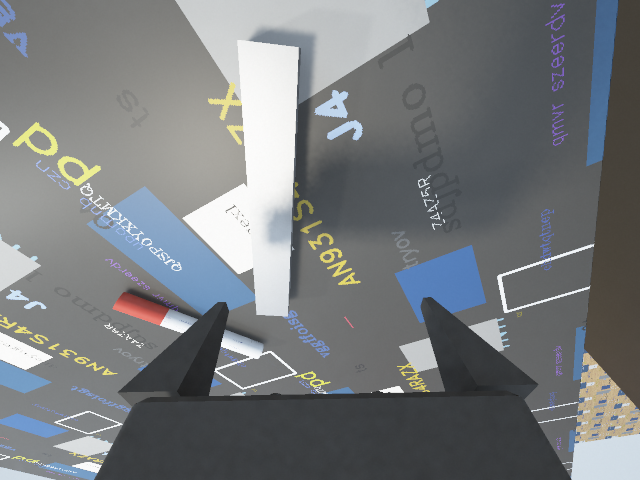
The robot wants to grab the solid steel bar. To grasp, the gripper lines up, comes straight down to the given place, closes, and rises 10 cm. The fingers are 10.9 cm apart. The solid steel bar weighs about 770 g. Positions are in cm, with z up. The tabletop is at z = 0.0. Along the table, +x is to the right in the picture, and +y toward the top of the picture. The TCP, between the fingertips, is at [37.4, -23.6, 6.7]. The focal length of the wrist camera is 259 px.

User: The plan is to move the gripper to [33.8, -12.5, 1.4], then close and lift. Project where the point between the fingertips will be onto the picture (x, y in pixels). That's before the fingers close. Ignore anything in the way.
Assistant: [247, 60]

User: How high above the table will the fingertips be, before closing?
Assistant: 1.4 cm

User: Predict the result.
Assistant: It swings in the fingers, since they grip too far from its center of mass.
